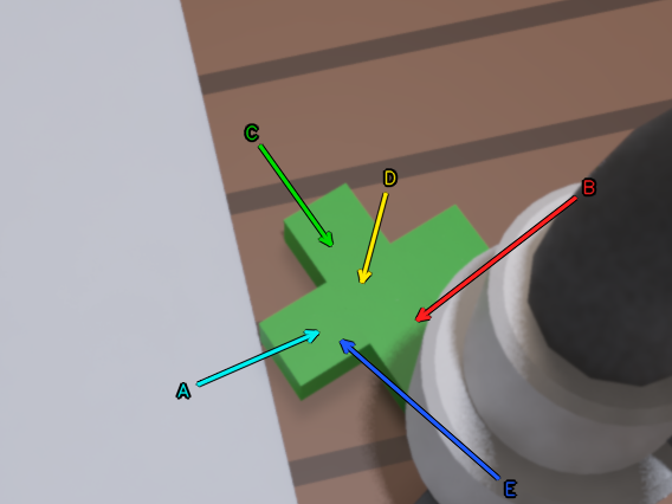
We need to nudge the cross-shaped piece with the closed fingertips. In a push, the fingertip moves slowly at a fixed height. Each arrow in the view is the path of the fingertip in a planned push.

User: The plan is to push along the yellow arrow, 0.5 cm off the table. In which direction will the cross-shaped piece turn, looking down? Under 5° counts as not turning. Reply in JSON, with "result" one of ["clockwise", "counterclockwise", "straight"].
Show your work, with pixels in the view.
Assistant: The push goes from (385, 194) to (362, 281).
In the view, it goes mostly down.
The center of mass is at (378, 302). Projected to the push's height, it's at (377, 306).
The push's line passes left of the center of mass.
Pushing down, left of the center of mass, turns it counterclockwise.
Answer: {"result": "counterclockwise"}
